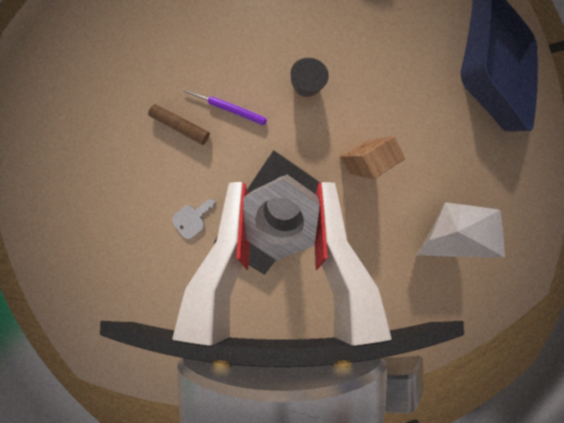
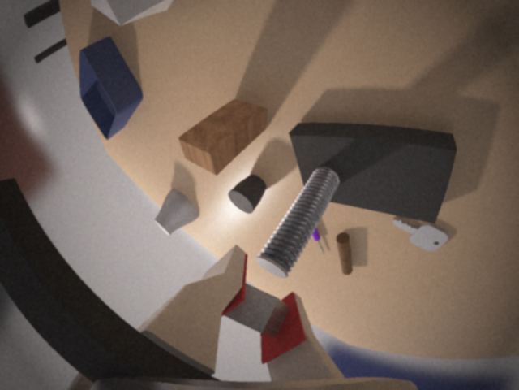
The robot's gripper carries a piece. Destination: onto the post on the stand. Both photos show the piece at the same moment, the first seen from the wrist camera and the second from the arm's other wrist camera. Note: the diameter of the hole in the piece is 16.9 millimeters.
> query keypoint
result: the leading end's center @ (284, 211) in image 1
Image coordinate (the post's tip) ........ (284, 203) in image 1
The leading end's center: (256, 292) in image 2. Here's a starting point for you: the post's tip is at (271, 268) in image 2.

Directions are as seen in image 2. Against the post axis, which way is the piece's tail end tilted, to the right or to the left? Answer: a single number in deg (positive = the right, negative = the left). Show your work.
Leading end at (256, 292)
10 mm back along its center line: (245, 314)
If it were straight, that would be at (242, 312)
The difference has a component of 3.6 px to the right
At about 2.56 px/mm, that's 3.6 / 2.56 = 1.4 mm
Its tail end leans asin(1.4 / 10) = 8° that way, so its leading end points to the left
Answer: +8

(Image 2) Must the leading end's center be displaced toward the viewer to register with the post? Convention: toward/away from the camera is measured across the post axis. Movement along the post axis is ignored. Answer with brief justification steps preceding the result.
Leading end at (256, 292), post at (271, 268)
Gap along the axis ≈ 12.1 mm
Pushed straight on, it lands at (272, 268)
Its miss has a component of 0.5 px toward the viewer
Scale that way ≈ 0.64 px/mm
Offset = 0.5 / 0.64 = 0.8 mm
Answer: no

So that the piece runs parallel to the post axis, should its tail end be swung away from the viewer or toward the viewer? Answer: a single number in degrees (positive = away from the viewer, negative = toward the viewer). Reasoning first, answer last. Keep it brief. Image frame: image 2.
If it were straight, the piece would be seen about 82° from end-on
It's seen about 83° from end-on
Its tail end leans 83 - 82 = 1° away from the viewer, so its leading end points toward the viewer
Answer: -1

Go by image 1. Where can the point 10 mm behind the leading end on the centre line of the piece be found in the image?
(280, 218)

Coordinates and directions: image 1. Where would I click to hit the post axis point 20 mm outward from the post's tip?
(285, 213)

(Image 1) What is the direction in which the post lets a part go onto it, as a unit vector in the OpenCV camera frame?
[0.00, -0.22, 0.97]

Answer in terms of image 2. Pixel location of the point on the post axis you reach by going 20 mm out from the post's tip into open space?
(243, 307)

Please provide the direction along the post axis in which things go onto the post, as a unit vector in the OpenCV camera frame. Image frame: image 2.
[0.55, -0.67, 0.50]

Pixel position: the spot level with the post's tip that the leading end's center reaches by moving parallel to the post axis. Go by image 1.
(284, 205)
